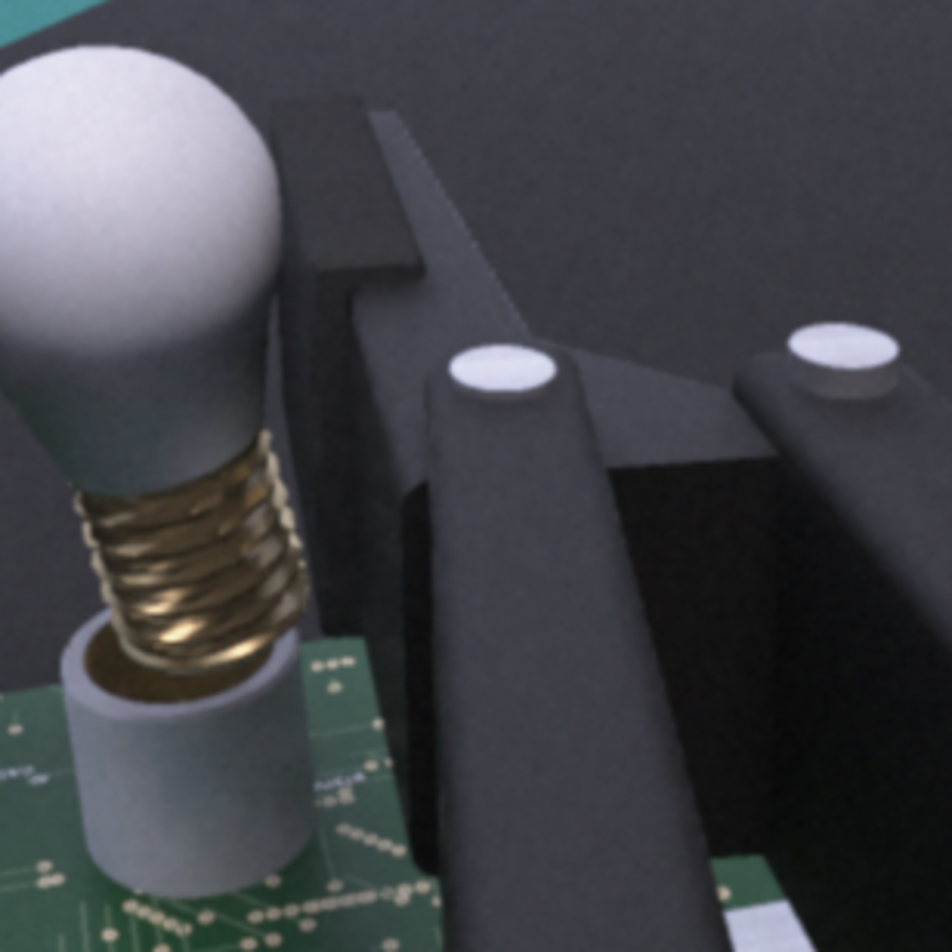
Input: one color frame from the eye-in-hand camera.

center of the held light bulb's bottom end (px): (216,617)
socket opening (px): (179,647)
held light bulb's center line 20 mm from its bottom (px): (139,358)
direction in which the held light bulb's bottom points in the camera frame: [0.25, 0.93, 0.26]
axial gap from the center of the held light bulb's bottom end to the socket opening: 8.7 mm
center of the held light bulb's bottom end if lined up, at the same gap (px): (165,543)
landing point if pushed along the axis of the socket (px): (230,727)
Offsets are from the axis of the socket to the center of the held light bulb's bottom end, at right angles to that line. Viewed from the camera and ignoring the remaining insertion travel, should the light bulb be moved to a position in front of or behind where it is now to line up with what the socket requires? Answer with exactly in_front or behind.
behind
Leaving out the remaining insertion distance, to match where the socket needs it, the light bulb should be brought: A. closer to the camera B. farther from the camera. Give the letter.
B
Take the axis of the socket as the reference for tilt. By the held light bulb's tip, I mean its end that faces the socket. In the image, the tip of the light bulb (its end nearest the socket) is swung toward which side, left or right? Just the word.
right
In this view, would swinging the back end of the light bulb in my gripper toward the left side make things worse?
Yes
